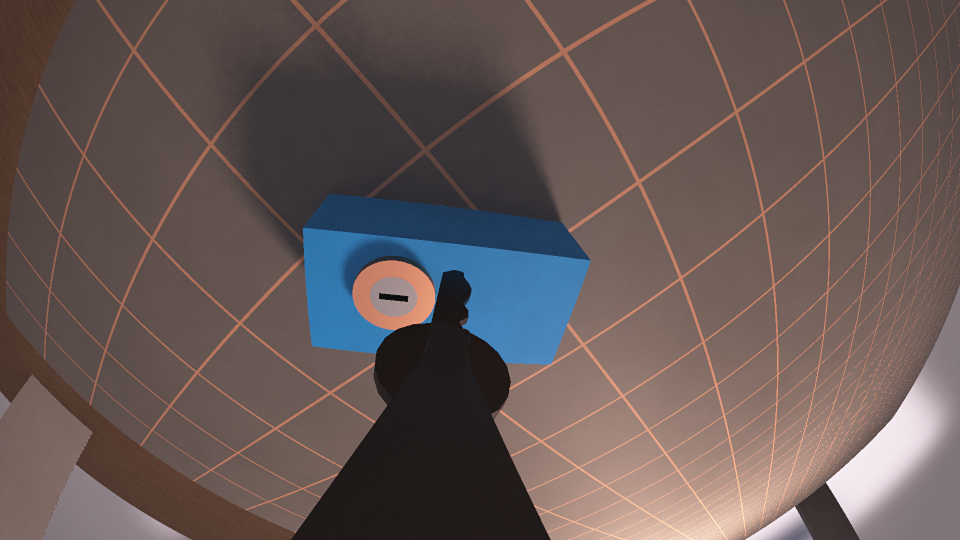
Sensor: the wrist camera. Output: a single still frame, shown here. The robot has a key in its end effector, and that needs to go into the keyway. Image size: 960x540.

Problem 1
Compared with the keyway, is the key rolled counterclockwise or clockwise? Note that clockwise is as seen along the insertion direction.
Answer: Clockwise

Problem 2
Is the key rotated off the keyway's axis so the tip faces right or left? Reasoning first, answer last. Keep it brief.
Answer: Tip at (458, 273)
20 mm back along its center line: (452, 313)
If it were straight, that would be at (463, 315)
The difference has a component of 11.5 px left
At about 4.07 px/mm, that's 11.5 / 4.07 = 2.8 mm
Its back end leans asin(2.8 / 20) = 8° that way, so its tip points right
Answer: Right

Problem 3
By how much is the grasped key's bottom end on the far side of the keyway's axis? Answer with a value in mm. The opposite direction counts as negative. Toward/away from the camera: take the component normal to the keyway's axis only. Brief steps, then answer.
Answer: Tip at (458, 273), keyway at (393, 297)
Gap along the axis ≈ 2.2 mm
Pushed straight in, it lands at (457, 270)
Its miss has a component of 29.5 px closer to the camera
Scale that way ≈ 2.81 px/mm
Offset = 29.5 / 2.81 = 10.5 mm
Answer: -10.5
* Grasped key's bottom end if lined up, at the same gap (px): (392, 301)
